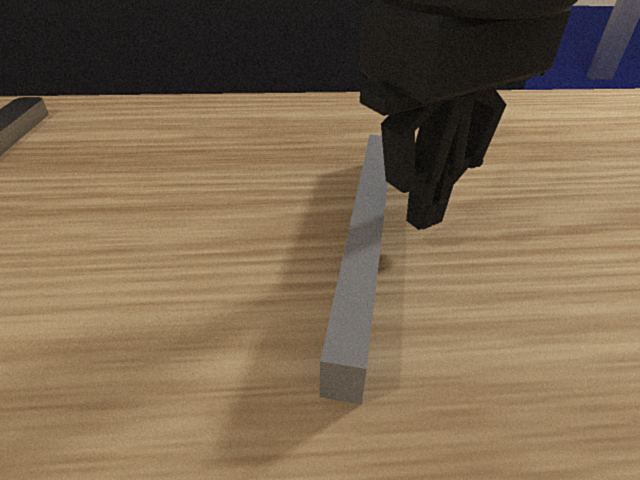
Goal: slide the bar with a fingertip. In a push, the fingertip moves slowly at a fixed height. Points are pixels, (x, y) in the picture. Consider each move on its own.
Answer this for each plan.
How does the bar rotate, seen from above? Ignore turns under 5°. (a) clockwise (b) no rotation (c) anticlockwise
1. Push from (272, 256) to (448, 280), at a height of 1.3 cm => c
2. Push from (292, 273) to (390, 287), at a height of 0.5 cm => c
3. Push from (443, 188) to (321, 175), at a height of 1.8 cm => c
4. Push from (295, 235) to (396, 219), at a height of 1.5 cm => b
